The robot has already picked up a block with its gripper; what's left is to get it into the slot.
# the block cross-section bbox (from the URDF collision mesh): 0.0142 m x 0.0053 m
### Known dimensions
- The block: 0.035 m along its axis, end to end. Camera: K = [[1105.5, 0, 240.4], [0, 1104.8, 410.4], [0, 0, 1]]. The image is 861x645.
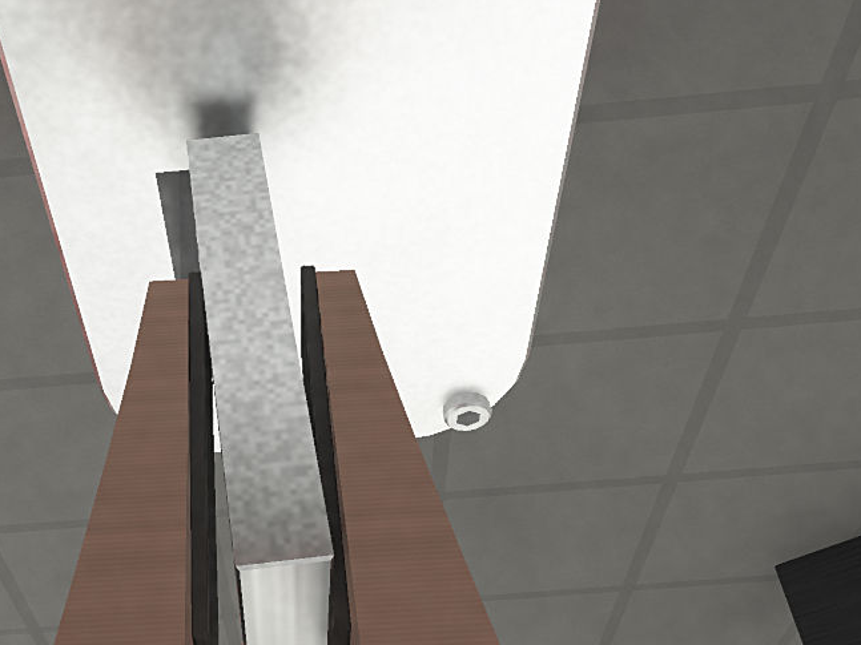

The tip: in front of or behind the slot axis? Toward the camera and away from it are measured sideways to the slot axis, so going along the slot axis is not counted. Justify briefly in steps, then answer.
Tip at [227, 208], slot at [207, 241]
Gap along the axis ≈ 2.2 mm
Pushed straight in, it lands at [227, 189]
Its miss has a component of 51.5 px toward the viewer
Scale that way ≈ 9.22 px/mm
Offset = 51.5 / 9.22 = 5.6 mm
Final answer: In front
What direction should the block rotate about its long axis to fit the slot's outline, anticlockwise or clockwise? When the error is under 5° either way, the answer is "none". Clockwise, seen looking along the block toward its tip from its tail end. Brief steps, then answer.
Across its tip, its midline runs from [193, 212] to [261, 204]
Matched to the slot, that would run from [194, 212] to [261, 203]
So it's rolled about 2° clockwise
Final answer: none
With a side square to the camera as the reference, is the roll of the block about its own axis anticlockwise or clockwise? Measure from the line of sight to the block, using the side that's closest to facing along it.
Clockwise
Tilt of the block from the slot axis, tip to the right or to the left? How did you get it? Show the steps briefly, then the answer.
Tip at [227, 208]
30 mm back along its center line: [275, 543]
If it were straight, that would be at [240, 547]
The difference has a component of 35.0 px to the right
At about 16.4 px/mm, that's 35.0 / 16.4 = 2.1 mm
Its tail end leans asin(2.1 / 30) = 4° that way, so its tip points to the left
Final answer: Left
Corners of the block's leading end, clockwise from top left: [186, 138], [258, 131], [264, 269], [200, 276]
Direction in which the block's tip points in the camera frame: [-0.10, -0.79, 0.60]
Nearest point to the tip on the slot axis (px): [207, 260]
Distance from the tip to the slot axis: 5.8 mm
